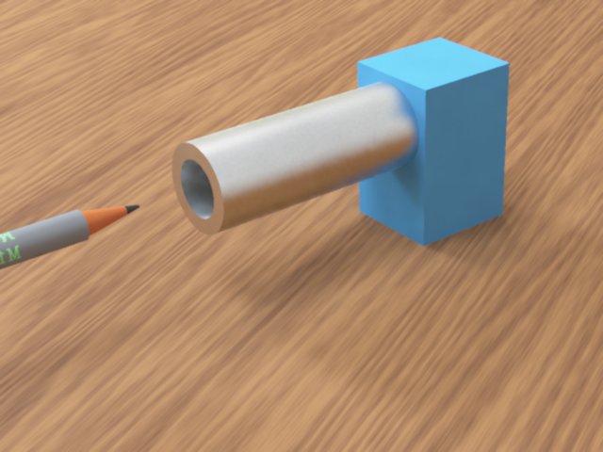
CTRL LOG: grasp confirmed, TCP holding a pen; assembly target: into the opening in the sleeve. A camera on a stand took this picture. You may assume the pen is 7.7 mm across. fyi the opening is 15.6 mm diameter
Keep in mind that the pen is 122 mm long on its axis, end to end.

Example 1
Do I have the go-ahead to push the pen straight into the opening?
Yes. It's lined up and straight, so push it straight in.
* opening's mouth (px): (197, 189)
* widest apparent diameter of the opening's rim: 62 px
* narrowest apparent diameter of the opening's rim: 28 px
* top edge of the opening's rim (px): (187, 159)
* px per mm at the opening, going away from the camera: 1.8
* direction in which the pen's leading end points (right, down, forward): [0.80, -0.30, 0.51]
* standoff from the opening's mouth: 16 mm
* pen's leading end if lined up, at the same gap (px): (142, 207)
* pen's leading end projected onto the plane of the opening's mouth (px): (193, 187)
